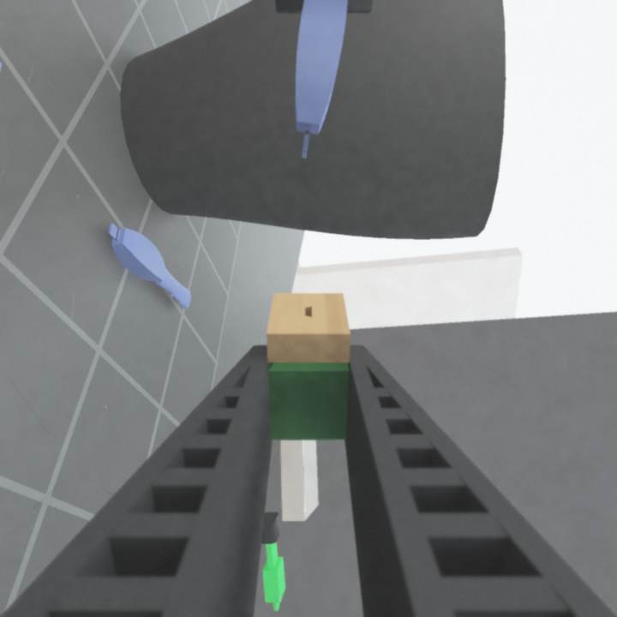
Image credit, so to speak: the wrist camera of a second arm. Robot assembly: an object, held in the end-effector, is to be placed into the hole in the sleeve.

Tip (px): (304, 155)
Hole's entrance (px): (308, 311)
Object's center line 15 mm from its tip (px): (317, 63)
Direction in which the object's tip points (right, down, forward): [-0.15, 0.99, 0.08]
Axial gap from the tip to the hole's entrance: 27.0 mm
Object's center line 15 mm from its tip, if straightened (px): (303, 53)
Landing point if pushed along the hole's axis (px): (304, 302)

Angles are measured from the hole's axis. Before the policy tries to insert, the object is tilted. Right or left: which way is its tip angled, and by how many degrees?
Left, 9 degrees

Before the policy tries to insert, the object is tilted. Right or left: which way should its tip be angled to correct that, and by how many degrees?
Right, 9 degrees

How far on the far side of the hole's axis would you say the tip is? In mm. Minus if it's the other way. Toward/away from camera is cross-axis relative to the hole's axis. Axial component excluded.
4.0

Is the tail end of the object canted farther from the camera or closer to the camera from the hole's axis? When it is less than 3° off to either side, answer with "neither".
Farther
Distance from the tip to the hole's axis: 4.1 mm
